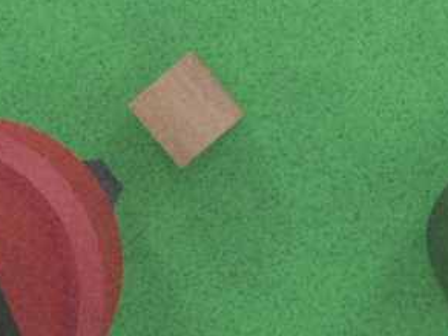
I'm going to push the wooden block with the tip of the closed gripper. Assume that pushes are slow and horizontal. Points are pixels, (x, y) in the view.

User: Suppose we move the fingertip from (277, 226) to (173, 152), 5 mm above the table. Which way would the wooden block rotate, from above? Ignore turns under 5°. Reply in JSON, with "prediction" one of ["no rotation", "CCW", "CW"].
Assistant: {"prediction": "CW"}
